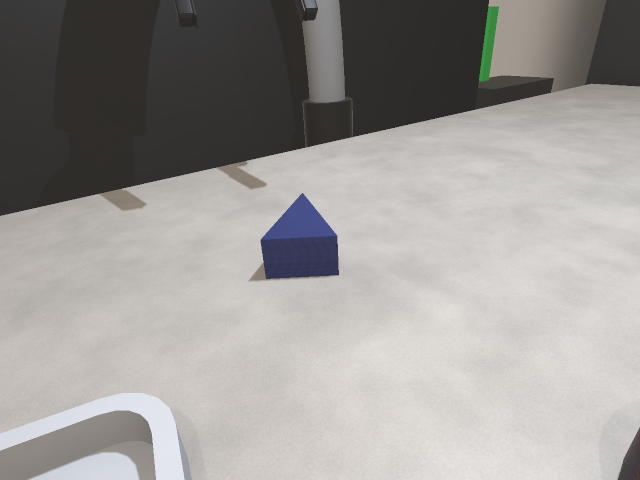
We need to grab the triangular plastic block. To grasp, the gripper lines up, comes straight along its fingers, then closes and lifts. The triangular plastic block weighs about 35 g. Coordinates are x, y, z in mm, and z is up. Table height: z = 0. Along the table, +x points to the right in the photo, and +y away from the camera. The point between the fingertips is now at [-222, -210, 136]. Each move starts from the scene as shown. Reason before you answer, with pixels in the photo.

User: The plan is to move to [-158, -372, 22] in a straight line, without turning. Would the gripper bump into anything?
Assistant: Path of the gripper's tip: [251, 19] to [373, 291]
Height above the table: 136 mm to 22 mm
Nothing is in the way.
Answer: No

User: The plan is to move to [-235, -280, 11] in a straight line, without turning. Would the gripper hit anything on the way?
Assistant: Path of the gripper's tip: [251, 19] to [242, 229]
Height above the table: 136 mm to 11 mm
After 126 mm, a finger hits the triangular plastic block at [302, 192].
Answer: Yes

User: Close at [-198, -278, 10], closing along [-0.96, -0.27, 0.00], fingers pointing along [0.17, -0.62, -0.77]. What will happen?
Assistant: Open fingertips: [243, 236] and [348, 218]
Their height above the table: 10 mm
Way in: clear.
The fingers overlap it by 26 mm from their tips.
Width at the pads: 15 mm
Once gripped, the pads press on it about 15° from head-on.
Weight: about 35 g
Center of mass: [301, 239]
The pads can hold that.
Answer: It's held firmly, and lifts cleanly.
